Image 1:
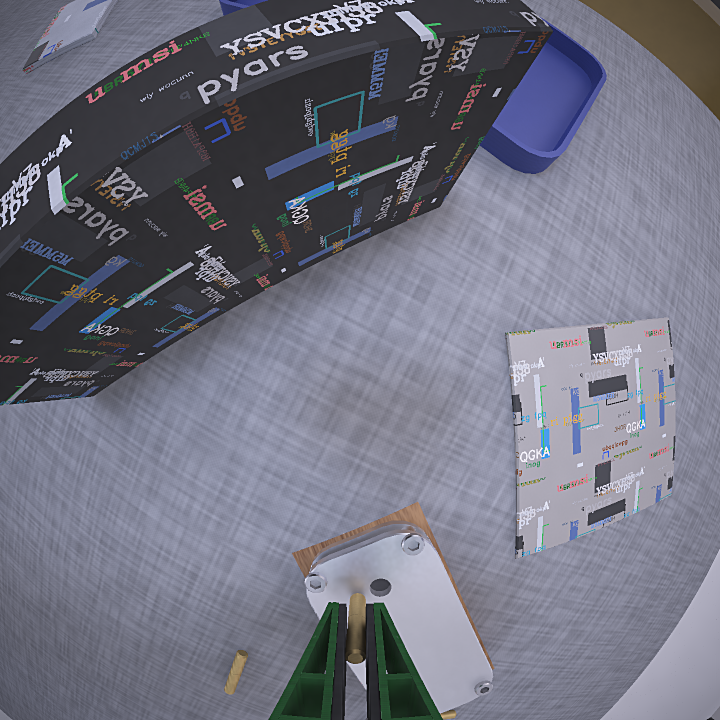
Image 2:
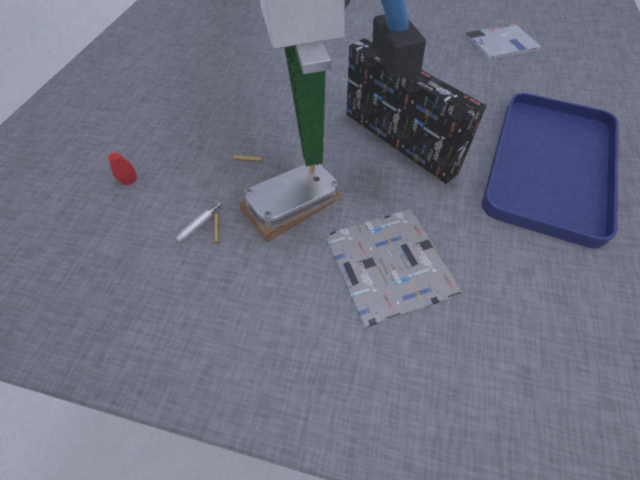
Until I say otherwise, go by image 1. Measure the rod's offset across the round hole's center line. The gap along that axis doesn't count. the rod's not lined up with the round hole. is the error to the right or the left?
to the left
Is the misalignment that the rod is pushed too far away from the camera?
Yes
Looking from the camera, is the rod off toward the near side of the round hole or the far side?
Far side
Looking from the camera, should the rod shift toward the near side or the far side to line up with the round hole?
Near side
